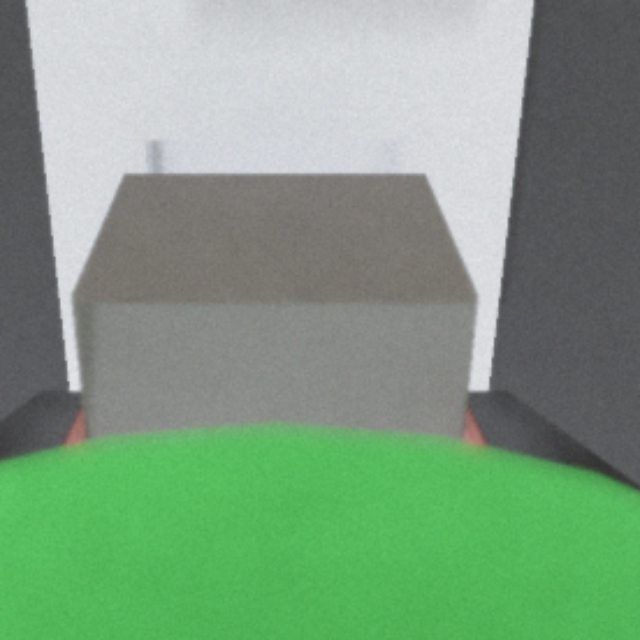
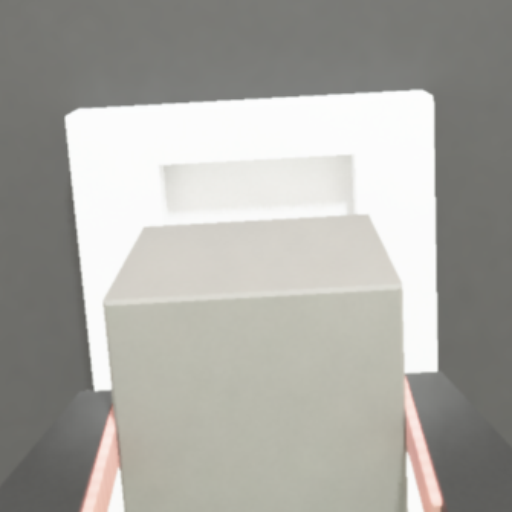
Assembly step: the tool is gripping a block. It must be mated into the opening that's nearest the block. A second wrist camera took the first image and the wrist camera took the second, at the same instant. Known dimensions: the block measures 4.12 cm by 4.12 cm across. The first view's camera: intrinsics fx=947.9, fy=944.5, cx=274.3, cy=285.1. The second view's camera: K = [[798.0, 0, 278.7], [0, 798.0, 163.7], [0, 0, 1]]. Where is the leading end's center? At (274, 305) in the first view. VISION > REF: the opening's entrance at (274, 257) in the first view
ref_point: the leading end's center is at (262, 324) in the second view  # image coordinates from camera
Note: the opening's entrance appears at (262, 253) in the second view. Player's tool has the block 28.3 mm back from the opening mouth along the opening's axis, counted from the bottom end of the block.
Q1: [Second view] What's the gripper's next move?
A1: Shift the block 4.9 mm nearer to the camera. Then slide it straight in.
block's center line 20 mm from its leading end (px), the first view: (274, 377)
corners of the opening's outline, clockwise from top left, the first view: (145, 140), (403, 140), (389, 362), (158, 362)
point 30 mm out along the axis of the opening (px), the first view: (274, 341)
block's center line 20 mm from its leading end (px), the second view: (262, 372)
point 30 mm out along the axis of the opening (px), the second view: (261, 303)
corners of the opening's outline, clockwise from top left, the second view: (158, 164), (355, 153), (361, 338), (173, 348)
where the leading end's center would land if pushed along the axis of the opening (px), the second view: (263, 274)
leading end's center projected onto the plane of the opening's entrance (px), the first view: (274, 231)
